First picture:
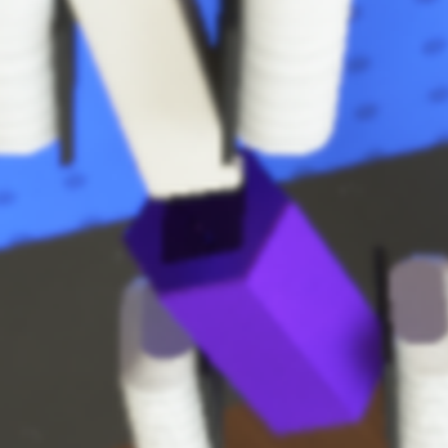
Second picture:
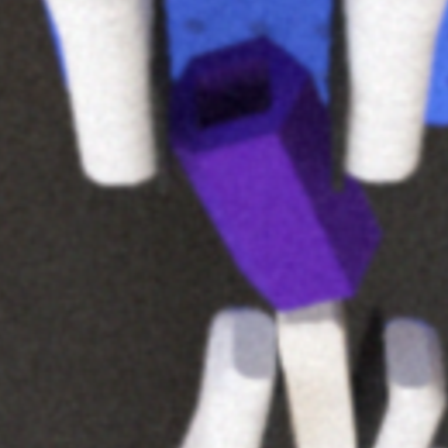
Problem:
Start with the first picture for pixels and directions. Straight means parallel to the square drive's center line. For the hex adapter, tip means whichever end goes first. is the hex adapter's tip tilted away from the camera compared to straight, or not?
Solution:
yes
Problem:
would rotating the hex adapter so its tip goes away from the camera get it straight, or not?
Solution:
no
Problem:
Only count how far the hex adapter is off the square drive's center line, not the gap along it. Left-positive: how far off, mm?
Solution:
1.0 mm
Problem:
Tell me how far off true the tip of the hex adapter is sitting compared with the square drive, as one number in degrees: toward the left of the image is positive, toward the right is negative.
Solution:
11.6°
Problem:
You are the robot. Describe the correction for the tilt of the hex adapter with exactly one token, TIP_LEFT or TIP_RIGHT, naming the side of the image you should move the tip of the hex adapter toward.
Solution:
TIP_RIGHT
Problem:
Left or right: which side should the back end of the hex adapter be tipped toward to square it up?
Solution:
Left
